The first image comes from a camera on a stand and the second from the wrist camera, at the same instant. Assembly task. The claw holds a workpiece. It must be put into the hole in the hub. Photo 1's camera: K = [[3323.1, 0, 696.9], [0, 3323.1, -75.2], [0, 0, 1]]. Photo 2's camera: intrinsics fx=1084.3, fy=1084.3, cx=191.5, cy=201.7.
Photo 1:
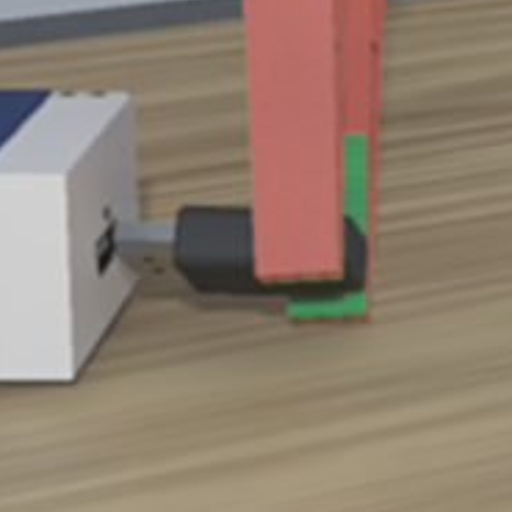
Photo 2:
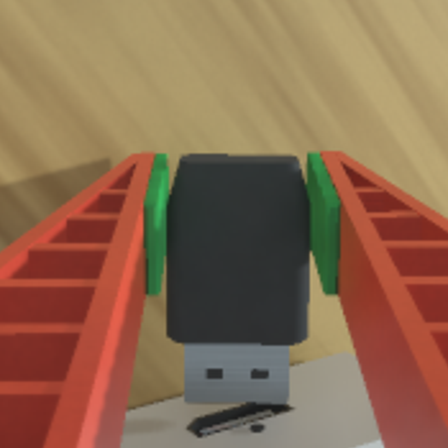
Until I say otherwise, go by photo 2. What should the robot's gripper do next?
Swing the workpiece's tail end 4° left and 2° to the near side, pivoting on its leading end. Turn it 30° counterclockwise, as seen from its tail end. Then slide it straight in.
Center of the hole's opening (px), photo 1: (106, 248)
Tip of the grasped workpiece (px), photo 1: (125, 249)
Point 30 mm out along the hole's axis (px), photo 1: (319, 248)
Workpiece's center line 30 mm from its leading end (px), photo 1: (335, 253)
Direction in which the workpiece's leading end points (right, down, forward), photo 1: [-1.00, -0.01, 0.09]
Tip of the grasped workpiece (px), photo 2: (236, 398)
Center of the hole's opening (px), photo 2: (237, 416)
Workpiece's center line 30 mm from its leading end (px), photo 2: (238, 181)
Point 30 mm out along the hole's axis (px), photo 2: (225, 203)
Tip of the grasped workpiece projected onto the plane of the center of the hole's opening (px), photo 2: (237, 416)
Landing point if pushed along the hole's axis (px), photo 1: (106, 249)
